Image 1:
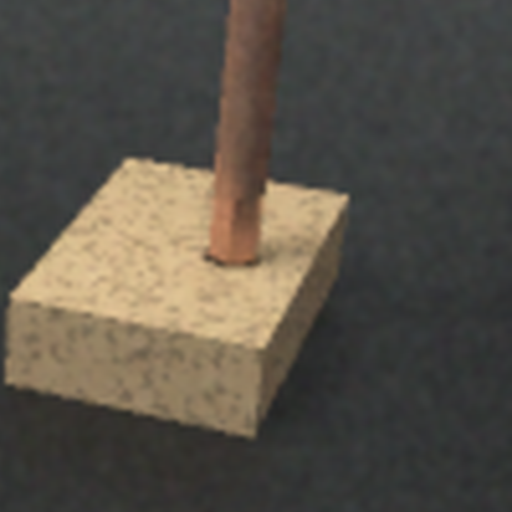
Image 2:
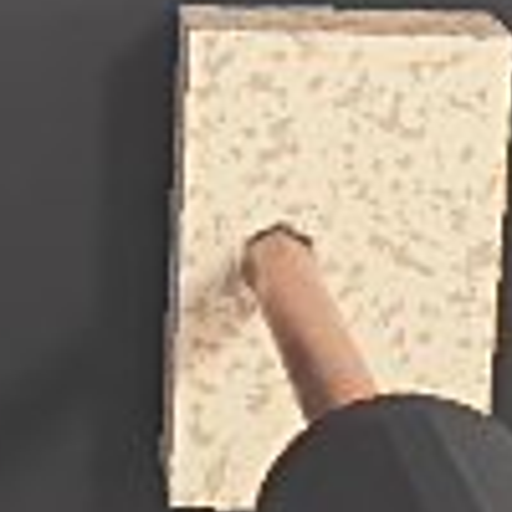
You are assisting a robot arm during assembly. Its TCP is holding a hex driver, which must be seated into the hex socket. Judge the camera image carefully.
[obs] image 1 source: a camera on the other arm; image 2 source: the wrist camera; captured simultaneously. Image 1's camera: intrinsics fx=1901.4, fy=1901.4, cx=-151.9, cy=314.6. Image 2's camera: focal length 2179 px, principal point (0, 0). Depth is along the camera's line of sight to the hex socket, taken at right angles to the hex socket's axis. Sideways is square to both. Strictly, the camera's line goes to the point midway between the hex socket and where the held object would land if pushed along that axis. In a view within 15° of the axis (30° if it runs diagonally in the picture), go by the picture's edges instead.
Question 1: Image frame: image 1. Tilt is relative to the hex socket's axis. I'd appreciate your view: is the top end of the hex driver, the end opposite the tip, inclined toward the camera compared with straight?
Yes
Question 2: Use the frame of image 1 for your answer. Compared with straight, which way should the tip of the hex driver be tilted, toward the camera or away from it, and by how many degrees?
Toward the camera, 2°
